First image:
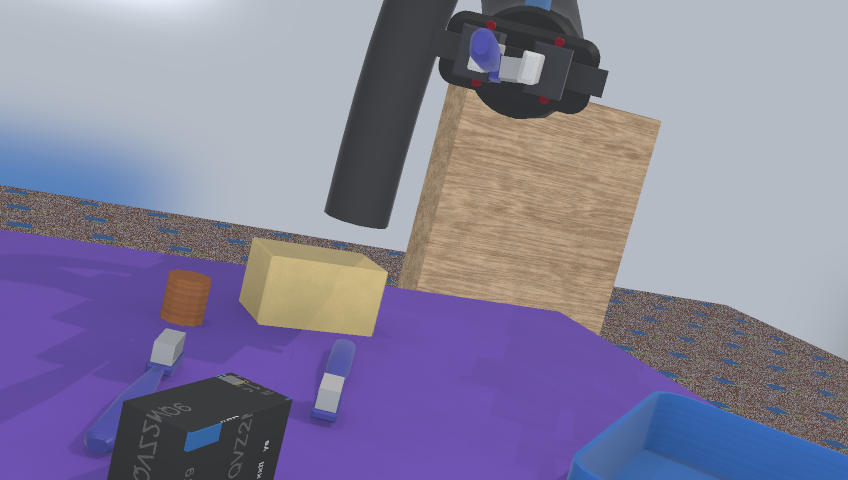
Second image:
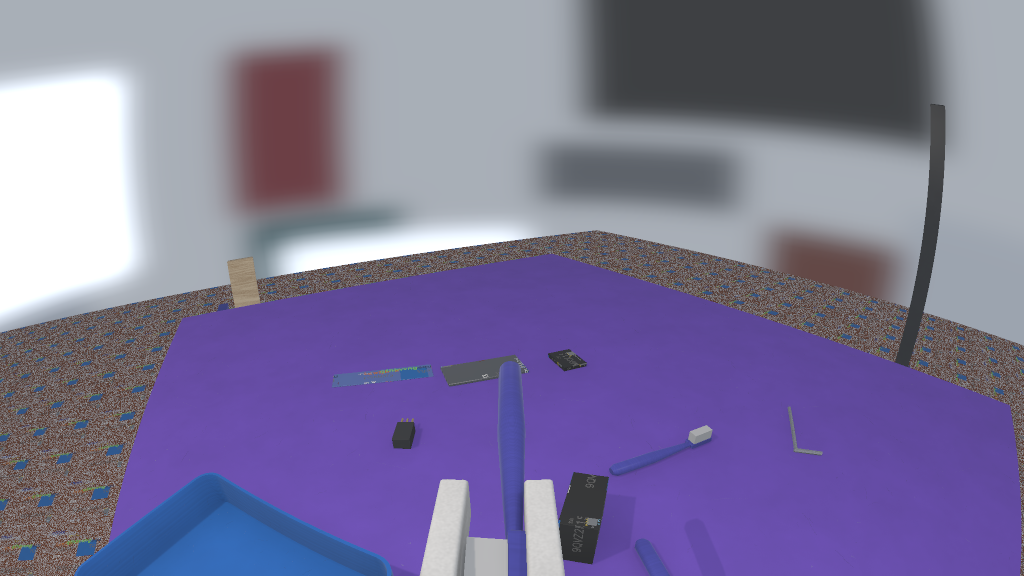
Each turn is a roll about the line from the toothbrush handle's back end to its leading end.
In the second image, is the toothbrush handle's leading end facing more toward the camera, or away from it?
Away
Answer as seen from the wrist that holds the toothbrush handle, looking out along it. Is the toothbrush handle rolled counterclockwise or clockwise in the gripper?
Clockwise
